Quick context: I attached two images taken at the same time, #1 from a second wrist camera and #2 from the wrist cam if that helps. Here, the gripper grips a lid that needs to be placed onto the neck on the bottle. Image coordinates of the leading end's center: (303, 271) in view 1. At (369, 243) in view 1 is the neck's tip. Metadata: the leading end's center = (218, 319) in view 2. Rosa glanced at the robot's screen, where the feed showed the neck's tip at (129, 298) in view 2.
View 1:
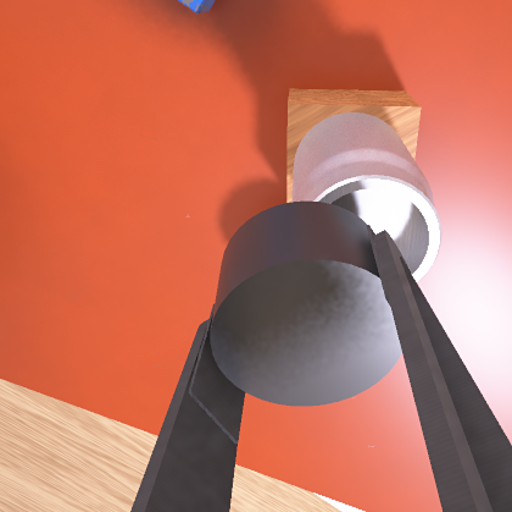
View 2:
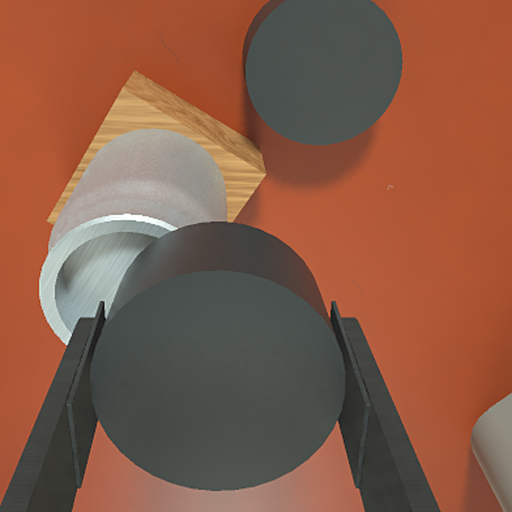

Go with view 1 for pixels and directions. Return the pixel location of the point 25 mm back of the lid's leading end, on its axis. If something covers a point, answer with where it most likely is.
(309, 337)
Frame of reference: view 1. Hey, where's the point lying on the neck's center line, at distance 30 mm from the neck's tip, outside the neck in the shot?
(387, 310)
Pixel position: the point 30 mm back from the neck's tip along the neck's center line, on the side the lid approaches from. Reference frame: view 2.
(107, 388)
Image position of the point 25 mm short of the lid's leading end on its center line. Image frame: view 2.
(217, 385)
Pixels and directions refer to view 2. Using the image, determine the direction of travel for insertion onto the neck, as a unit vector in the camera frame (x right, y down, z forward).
[0.00, -0.39, 0.92]
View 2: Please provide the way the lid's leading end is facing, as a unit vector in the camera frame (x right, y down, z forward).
[0.01, -0.30, 0.96]
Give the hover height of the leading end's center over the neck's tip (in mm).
3 mm
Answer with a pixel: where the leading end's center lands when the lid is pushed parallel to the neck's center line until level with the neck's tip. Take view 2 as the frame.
(218, 311)
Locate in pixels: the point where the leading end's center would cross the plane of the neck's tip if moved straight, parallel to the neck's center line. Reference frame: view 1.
(303, 265)
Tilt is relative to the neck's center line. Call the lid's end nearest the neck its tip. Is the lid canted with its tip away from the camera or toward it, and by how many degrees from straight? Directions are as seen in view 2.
Tip away from the camera, 5.4°
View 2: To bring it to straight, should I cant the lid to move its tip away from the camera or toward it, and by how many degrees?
Tip toward the camera, 5.4°
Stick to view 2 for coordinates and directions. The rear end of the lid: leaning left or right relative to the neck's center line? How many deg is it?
Left, 1.3°
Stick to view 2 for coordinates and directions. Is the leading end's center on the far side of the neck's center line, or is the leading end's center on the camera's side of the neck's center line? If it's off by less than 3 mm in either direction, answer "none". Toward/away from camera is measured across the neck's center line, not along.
none
